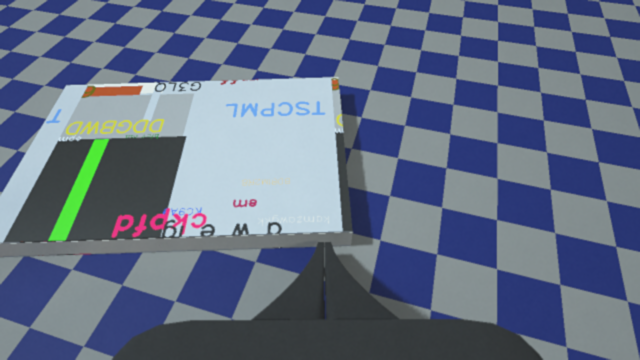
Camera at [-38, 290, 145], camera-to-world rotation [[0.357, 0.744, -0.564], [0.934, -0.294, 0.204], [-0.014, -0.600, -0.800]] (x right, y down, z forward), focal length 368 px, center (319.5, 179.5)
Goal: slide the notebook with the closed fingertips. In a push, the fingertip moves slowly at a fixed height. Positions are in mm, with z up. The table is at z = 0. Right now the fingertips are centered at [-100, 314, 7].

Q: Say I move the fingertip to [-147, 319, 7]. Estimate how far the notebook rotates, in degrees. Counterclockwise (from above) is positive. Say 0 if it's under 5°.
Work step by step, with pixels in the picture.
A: The push goes from [324, 254] to [299, 166].
In the picture, it goes mostly up.
The center of mass is at [190, 155].
The push's line passes right of the center of mass.
Pushing up, right of the center of mass, turns it counterclockwise.
Answer: 20
